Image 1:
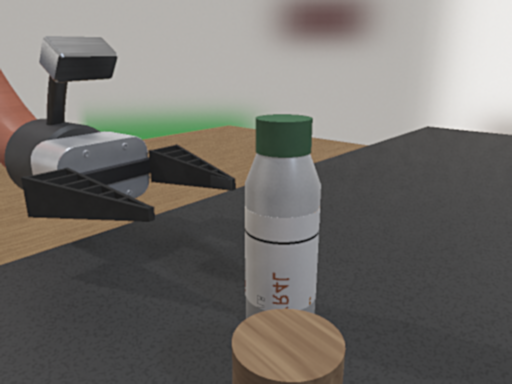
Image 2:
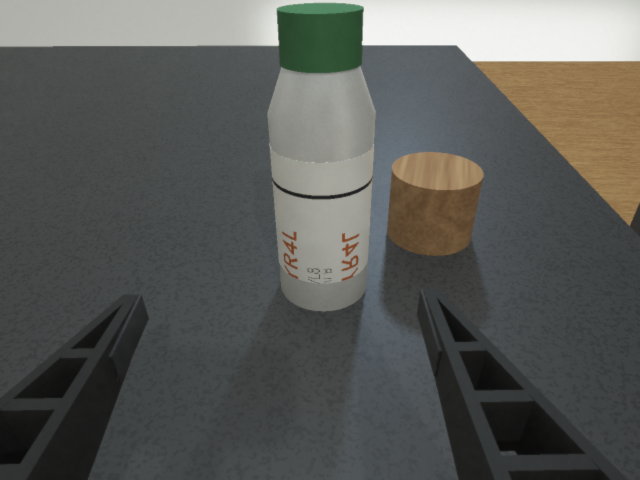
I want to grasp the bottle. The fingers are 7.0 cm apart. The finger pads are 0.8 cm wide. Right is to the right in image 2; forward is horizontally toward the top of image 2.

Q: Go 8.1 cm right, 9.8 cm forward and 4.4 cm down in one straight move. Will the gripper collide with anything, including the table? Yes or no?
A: Yes
